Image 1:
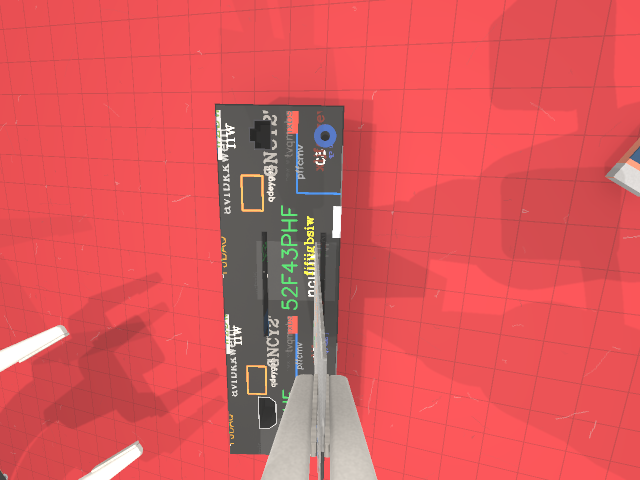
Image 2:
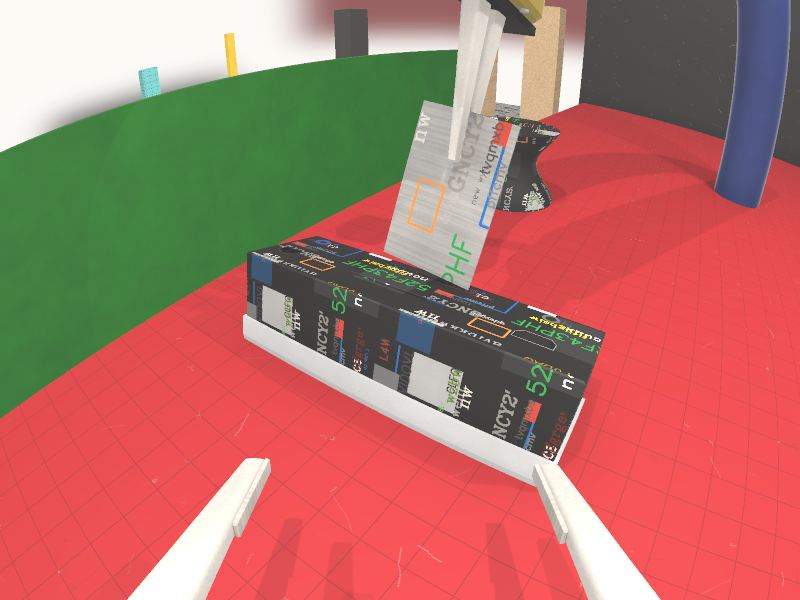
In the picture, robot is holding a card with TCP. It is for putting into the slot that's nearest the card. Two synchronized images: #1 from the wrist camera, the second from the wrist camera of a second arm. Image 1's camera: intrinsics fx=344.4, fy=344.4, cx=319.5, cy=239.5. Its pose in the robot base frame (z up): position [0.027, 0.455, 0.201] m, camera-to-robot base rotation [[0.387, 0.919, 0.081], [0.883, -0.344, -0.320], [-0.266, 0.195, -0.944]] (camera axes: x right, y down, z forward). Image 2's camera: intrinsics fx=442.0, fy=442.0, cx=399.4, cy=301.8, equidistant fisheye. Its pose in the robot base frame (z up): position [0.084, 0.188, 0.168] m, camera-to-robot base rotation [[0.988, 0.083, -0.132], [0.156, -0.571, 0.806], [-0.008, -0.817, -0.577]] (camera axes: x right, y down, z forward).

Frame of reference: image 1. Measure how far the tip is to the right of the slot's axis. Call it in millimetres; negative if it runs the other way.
-3.5
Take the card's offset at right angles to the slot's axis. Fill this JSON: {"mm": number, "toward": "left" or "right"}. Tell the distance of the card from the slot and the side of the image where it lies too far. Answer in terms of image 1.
{"mm": 3.5, "toward": "left"}
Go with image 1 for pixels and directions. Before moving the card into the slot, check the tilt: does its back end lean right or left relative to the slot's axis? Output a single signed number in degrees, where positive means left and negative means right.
-3
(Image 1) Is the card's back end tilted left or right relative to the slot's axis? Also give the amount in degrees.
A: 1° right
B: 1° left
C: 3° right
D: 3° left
C
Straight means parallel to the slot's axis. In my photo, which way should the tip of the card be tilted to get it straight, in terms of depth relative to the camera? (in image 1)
Away from the camera
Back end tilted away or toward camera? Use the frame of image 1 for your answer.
away
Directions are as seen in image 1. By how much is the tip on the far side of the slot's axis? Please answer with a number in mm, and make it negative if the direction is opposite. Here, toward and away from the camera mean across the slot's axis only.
2.0
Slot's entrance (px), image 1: (322, 287)
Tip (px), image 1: (315, 293)
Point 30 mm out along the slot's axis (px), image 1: (321, 311)
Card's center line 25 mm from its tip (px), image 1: (316, 320)
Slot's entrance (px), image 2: (423, 275)
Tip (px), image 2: (424, 269)
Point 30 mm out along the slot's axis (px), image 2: (431, 221)
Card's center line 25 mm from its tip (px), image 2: (437, 225)
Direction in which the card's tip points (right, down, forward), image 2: [-0.25, 0.88, 0.39]
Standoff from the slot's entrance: 4.3 mm
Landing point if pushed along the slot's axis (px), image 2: (423, 277)
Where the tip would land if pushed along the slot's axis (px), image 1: (315, 290)
